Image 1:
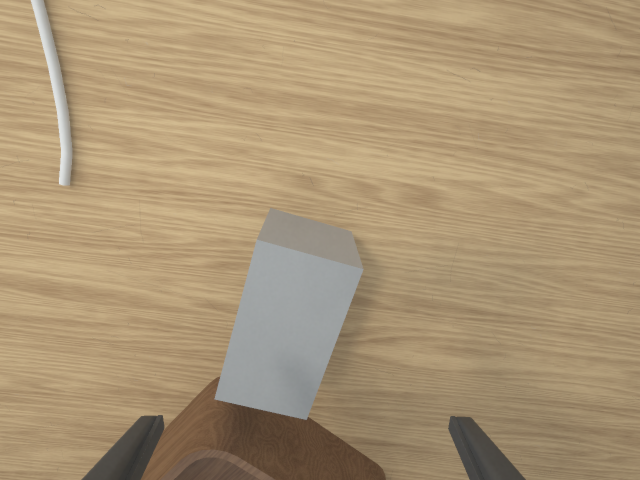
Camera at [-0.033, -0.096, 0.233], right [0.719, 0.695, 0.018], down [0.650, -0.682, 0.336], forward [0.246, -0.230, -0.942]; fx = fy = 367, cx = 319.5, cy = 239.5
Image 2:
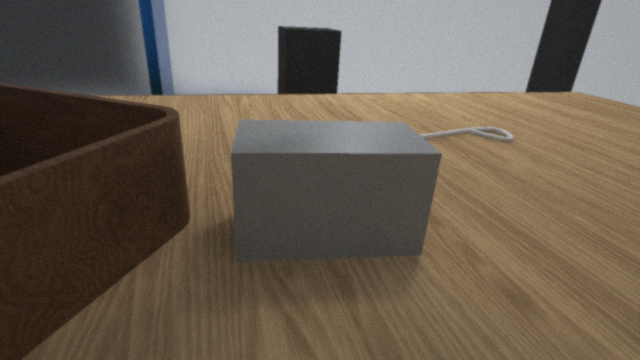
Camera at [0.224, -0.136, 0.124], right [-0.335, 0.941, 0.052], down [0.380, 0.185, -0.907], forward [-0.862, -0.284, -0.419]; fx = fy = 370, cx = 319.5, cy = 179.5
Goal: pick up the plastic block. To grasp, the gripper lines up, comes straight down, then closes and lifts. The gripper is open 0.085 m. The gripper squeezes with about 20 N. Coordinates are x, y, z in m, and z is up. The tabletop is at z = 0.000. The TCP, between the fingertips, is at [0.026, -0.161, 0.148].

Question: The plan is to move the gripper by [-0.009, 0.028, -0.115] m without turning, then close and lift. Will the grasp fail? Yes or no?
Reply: Yes

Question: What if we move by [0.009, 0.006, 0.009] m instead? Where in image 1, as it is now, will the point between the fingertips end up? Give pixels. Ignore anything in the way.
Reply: [343, 452]
